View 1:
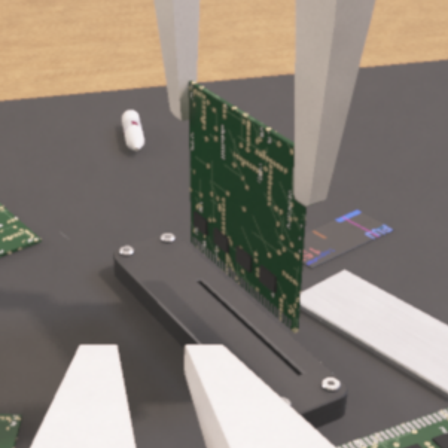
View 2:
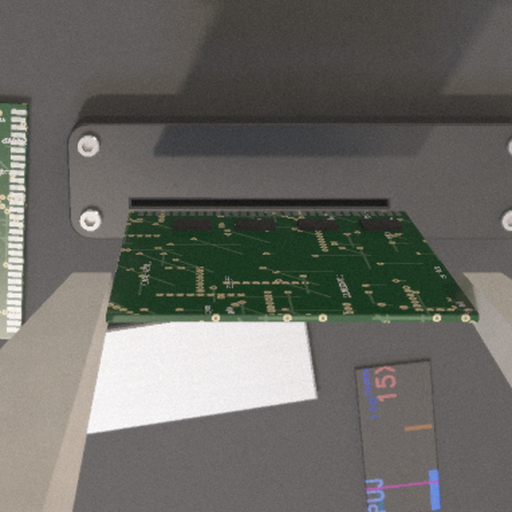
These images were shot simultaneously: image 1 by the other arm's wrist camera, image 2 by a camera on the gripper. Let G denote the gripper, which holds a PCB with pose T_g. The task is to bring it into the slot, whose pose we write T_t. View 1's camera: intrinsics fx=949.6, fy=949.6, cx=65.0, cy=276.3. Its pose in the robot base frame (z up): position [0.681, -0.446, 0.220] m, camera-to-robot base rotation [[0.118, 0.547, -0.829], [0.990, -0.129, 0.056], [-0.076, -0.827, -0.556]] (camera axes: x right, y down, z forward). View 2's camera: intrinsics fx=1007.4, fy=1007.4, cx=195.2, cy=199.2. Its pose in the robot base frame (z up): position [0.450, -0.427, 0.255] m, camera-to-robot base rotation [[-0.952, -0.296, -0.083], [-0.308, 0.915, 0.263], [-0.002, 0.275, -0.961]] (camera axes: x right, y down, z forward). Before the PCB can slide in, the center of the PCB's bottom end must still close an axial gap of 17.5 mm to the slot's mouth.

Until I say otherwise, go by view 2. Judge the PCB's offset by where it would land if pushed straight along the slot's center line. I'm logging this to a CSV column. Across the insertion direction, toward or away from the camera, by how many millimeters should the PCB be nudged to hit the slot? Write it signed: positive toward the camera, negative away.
-2
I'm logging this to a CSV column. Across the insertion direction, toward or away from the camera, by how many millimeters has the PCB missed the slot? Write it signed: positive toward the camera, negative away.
2
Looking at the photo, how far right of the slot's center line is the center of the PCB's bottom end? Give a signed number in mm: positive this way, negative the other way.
1
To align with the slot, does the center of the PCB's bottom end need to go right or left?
left
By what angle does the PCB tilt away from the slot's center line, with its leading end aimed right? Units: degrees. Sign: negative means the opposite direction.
-0.2
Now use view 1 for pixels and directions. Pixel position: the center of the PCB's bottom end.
[240, 284]
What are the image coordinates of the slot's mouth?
[246, 323]
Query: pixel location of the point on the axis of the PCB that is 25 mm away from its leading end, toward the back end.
[241, 223]
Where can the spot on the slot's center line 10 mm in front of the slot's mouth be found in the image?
[246, 300]
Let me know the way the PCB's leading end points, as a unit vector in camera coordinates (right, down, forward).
[0.09, 0.83, 0.56]
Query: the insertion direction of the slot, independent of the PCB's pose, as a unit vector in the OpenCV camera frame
[0.08, 0.83, 0.56]
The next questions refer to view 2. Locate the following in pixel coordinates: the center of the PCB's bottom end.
[267, 214]
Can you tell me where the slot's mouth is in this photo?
[259, 203]
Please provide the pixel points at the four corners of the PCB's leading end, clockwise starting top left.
[134, 210], [399, 210], [399, 217], [134, 217]
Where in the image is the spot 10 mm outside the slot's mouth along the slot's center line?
[262, 214]
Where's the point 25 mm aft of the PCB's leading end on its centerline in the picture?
[275, 247]
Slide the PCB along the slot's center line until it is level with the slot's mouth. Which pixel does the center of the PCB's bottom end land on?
[262, 194]
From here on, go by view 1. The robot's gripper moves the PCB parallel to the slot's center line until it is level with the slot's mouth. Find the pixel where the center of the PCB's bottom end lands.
[239, 324]
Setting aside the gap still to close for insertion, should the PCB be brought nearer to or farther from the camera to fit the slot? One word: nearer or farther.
farther
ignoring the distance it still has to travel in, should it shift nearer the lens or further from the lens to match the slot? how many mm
further from the lens, 1 mm
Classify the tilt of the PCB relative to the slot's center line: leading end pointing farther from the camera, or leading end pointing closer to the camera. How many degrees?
0.2° farther
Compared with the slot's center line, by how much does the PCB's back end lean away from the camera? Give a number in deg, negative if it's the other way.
-0.2
